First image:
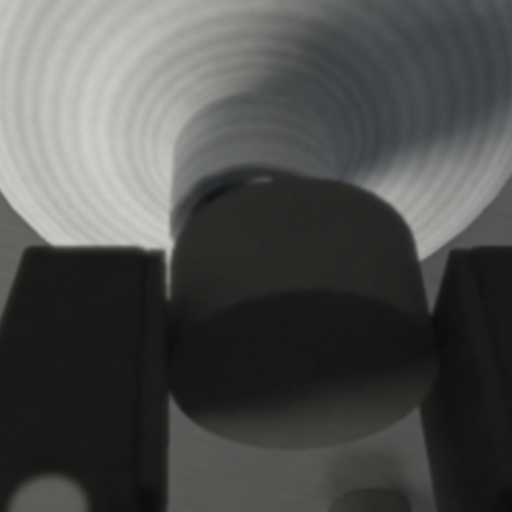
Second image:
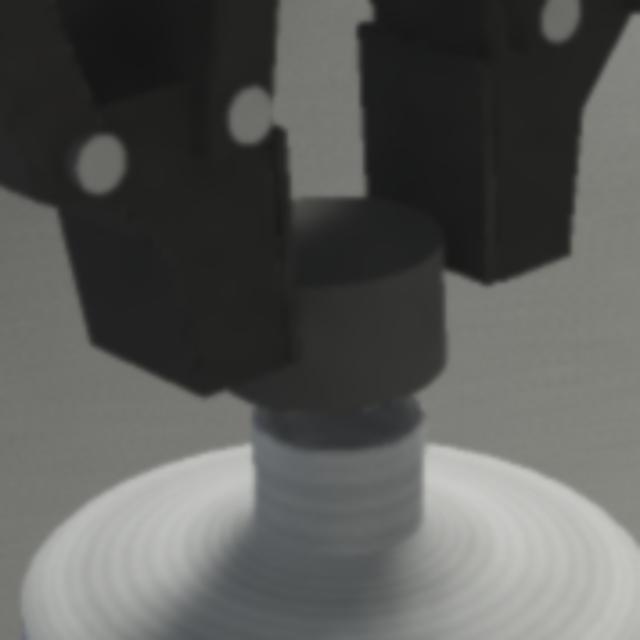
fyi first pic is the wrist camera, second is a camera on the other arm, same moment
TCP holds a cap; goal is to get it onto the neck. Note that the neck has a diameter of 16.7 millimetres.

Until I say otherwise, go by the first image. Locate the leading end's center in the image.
(291, 266)
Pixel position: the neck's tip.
(255, 233)
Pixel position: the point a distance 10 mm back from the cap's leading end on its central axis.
(299, 355)
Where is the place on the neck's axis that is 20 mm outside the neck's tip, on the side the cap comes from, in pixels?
(261, 399)
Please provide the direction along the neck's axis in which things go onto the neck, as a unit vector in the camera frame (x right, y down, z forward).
[0.02, -0.74, 0.68]
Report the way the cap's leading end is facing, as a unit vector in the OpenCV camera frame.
[0.00, -0.77, 0.64]
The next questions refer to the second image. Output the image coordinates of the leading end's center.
(329, 364)
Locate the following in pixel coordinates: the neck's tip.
(338, 412)
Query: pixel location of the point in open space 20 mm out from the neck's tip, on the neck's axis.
(335, 216)
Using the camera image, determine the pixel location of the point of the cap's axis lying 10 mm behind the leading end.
(323, 264)
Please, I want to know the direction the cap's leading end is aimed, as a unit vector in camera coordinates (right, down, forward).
[0.03, 0.83, 0.56]
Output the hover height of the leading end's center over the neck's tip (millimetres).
6.9
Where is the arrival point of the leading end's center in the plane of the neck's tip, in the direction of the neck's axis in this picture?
(330, 430)
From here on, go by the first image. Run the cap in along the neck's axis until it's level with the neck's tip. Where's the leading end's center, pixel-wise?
(288, 214)
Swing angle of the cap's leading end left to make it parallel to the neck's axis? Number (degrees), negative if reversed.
-1
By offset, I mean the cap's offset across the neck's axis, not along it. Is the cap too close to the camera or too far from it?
Too close
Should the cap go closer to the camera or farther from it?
Farther
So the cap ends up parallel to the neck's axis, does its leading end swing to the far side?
yes
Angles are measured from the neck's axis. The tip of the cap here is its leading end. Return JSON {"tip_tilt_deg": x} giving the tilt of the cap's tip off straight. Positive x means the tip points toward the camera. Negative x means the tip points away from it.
{"tip_tilt_deg": 3}
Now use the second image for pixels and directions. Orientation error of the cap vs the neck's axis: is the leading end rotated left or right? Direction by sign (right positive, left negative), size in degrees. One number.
3
